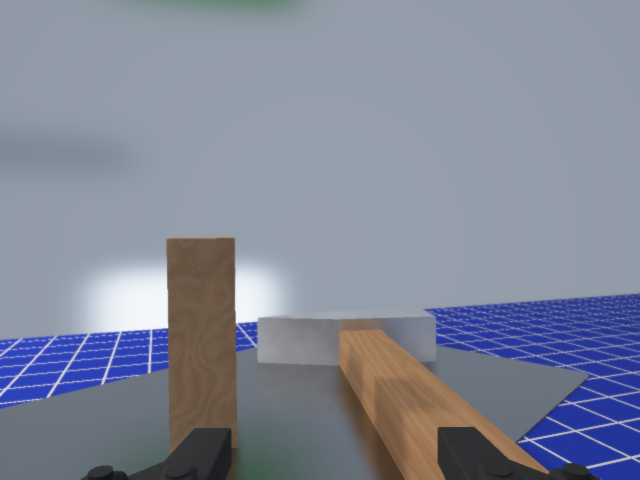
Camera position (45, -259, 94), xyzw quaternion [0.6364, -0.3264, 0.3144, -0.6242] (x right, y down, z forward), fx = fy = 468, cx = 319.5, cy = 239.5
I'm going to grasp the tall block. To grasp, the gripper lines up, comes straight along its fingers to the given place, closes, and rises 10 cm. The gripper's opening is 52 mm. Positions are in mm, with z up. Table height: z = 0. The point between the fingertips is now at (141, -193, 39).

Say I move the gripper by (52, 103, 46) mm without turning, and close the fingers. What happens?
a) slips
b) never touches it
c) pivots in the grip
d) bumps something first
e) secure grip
e

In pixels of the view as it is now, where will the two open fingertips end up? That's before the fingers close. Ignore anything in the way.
(158, 250) and (269, 249)

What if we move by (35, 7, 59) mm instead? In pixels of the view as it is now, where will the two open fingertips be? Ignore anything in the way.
(294, 217) and (457, 216)
